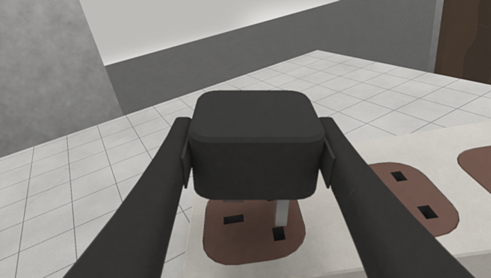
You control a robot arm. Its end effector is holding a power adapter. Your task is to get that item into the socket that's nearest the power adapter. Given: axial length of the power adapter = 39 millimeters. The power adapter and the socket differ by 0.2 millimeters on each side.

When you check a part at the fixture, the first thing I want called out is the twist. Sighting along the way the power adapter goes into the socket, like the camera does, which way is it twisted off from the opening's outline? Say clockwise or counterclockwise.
clockwise
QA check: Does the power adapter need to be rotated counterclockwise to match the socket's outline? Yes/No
Yes
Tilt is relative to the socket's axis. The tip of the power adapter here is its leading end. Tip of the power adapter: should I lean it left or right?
Right.
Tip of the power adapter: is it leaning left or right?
Left.
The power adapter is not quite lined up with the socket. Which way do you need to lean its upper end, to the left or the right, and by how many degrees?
To the left, 9°
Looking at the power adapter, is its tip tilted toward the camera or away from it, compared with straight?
away
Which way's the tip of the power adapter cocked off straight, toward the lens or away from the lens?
Away
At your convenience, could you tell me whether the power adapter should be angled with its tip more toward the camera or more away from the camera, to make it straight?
Toward
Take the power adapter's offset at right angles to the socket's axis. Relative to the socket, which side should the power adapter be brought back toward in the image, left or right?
Left
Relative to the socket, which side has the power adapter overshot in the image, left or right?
Right
